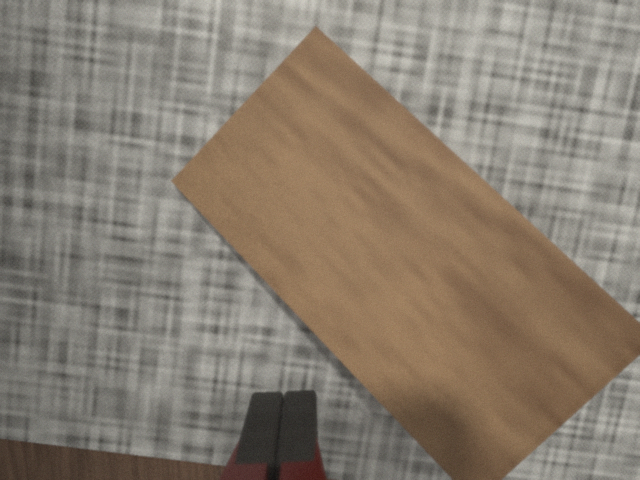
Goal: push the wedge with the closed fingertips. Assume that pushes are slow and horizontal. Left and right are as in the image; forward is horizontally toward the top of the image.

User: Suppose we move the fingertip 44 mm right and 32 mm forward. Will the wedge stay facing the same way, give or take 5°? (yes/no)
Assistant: no

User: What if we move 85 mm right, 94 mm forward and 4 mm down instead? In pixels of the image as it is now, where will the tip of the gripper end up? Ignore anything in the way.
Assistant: (601, 77)

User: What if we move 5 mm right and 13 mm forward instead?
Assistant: (301, 378)
